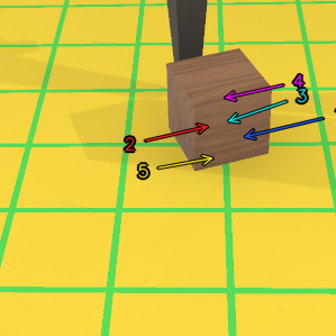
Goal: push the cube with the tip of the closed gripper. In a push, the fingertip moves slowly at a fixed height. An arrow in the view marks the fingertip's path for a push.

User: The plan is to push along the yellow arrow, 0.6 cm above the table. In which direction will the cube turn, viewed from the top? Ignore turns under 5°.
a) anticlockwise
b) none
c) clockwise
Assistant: a
